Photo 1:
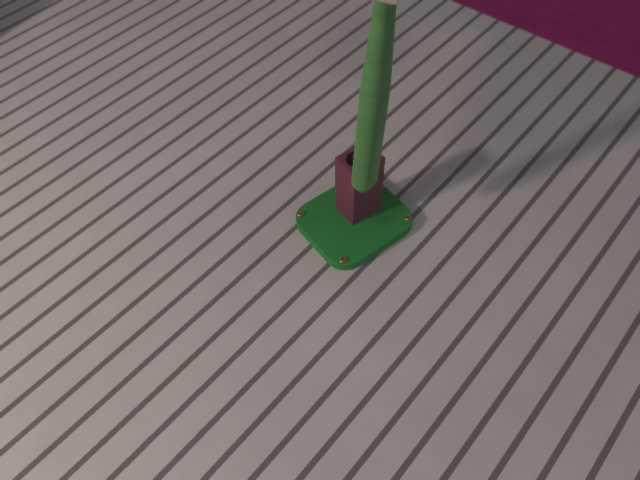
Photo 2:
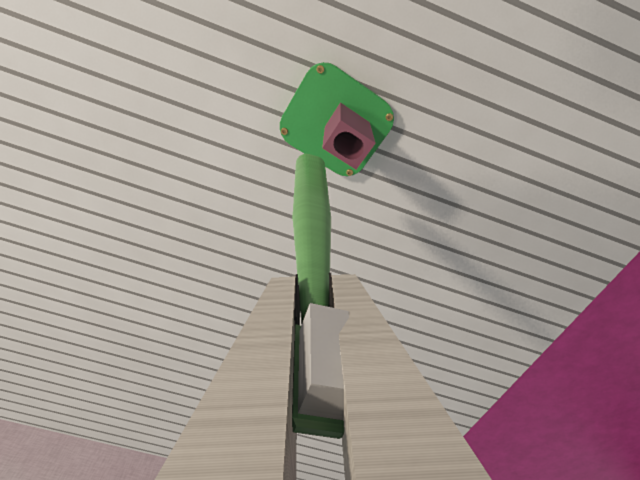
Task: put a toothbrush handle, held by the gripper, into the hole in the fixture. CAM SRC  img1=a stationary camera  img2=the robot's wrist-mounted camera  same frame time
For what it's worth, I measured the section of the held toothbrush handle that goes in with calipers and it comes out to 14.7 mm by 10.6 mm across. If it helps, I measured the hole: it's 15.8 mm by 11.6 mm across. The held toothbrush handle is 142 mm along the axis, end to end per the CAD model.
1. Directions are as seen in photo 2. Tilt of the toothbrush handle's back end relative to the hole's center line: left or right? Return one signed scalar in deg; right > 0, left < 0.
4
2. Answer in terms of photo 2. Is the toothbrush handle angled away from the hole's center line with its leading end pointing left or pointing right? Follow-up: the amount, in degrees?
4° left
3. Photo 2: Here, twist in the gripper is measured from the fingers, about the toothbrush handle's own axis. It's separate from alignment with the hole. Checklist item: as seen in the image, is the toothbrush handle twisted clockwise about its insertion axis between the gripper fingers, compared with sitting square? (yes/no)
Yes
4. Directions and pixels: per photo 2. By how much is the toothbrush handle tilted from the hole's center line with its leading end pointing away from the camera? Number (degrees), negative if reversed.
-1
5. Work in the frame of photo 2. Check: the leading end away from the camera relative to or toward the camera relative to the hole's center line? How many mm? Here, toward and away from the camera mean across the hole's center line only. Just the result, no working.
9.4 mm away
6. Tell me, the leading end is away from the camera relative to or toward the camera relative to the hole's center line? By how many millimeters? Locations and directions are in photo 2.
9.4 mm away
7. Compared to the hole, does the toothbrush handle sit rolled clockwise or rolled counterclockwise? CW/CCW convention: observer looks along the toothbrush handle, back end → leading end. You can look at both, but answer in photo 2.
counterclockwise
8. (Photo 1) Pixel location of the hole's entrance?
(360, 157)
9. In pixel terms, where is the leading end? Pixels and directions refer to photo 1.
(363, 186)
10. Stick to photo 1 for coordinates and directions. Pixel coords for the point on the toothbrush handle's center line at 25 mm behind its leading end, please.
(368, 148)
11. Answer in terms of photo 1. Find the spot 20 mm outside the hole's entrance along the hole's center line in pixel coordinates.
(361, 128)
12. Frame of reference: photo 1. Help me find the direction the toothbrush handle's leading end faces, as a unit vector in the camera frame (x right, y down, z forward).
[-0.02, 0.63, 0.77]
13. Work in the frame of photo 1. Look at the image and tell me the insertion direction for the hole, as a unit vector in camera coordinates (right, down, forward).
[0.03, 0.59, 0.81]
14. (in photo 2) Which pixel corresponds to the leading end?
(310, 162)
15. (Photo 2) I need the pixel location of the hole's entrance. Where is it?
(348, 145)
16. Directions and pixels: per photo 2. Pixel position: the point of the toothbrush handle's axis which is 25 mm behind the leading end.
(311, 182)
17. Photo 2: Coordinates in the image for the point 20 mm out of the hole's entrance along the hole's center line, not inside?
(349, 159)
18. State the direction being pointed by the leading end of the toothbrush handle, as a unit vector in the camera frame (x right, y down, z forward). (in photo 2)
[-0.03, -0.53, 0.85]
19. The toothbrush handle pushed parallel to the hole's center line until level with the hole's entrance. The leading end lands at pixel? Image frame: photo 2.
(310, 161)
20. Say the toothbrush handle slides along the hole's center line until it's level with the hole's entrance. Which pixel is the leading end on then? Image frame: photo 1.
(363, 187)
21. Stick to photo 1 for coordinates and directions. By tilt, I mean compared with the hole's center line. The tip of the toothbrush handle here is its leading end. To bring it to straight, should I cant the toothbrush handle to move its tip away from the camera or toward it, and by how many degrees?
Tip away from the camera, 4°
